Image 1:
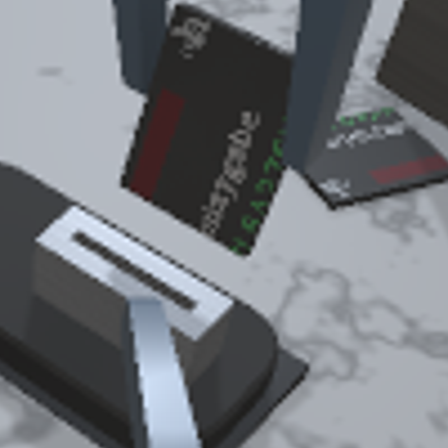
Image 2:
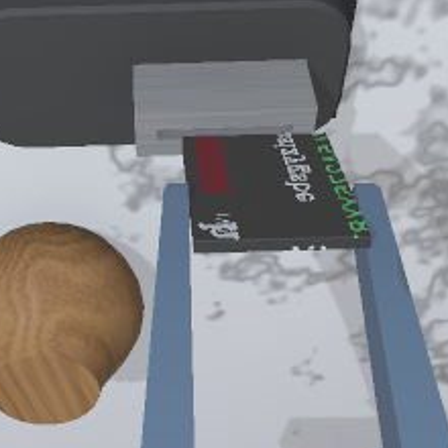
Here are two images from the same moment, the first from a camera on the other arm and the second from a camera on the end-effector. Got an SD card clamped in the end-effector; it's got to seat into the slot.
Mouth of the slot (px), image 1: (132, 269)
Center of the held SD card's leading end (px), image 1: (182, 219)
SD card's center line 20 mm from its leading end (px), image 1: (222, 109)
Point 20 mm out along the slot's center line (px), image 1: (145, 183)
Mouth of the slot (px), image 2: (224, 132)
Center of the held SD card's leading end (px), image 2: (253, 139)
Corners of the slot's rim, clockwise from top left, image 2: (157, 130), (293, 125), (291, 135), (157, 140)
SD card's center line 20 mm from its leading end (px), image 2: (270, 200)
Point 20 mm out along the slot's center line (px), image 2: (235, 215)
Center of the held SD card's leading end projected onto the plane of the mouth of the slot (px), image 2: (247, 103)
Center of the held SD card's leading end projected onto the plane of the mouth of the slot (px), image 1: (175, 257)
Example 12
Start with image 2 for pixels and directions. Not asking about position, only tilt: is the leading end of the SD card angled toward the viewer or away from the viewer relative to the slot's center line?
Away
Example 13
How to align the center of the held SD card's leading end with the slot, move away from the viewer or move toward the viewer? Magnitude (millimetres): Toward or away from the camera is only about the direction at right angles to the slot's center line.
6 mm away
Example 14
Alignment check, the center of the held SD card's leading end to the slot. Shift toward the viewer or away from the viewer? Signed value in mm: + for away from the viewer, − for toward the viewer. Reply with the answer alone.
6
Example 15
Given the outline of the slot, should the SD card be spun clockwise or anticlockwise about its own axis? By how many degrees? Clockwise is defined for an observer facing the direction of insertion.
1 degree anticlockwise
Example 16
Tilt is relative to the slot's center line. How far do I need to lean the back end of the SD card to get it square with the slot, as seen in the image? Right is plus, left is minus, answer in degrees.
-2°
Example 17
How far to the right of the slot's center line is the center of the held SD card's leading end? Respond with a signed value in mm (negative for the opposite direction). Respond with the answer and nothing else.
5
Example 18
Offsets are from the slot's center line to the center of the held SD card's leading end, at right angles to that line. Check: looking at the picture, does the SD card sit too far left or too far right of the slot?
Too far right
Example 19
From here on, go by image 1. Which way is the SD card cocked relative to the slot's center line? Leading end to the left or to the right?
Left
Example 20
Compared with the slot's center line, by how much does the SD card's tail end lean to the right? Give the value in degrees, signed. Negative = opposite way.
8
